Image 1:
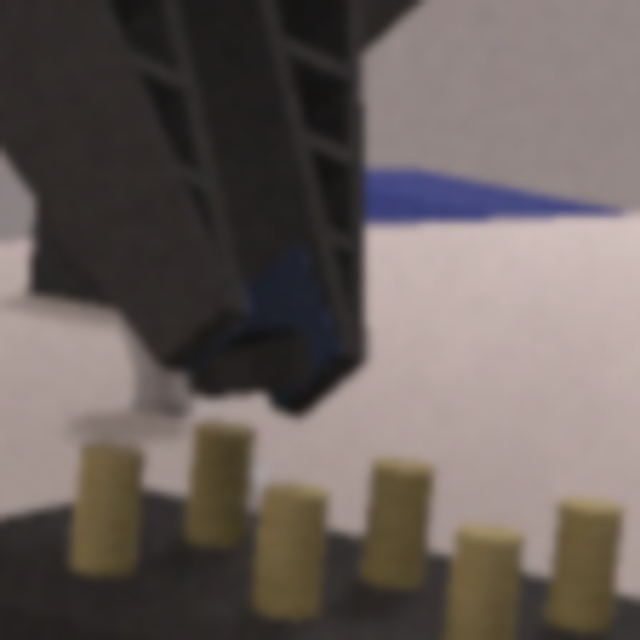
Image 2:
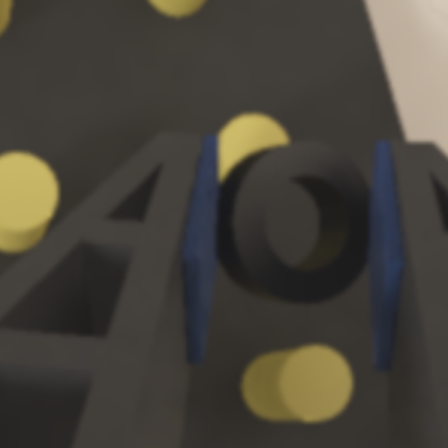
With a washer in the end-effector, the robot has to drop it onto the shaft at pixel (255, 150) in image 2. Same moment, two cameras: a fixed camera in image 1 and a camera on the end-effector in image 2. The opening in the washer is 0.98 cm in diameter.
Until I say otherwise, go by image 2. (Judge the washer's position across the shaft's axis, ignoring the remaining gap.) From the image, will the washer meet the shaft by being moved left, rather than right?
No
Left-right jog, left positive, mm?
-0.7 mm
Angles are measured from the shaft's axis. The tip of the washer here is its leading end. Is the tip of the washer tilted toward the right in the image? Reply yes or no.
no
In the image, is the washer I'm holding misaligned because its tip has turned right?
No
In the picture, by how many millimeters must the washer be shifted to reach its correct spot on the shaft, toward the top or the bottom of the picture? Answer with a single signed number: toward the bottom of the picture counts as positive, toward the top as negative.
-11.5 mm
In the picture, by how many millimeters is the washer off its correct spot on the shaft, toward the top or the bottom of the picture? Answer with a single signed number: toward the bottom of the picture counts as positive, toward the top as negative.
+11.5 mm
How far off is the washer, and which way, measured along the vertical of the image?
11.5 mm toward the bottom
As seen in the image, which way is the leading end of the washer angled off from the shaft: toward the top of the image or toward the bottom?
top
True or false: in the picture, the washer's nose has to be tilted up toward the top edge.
False
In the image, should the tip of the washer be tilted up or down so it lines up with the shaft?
down
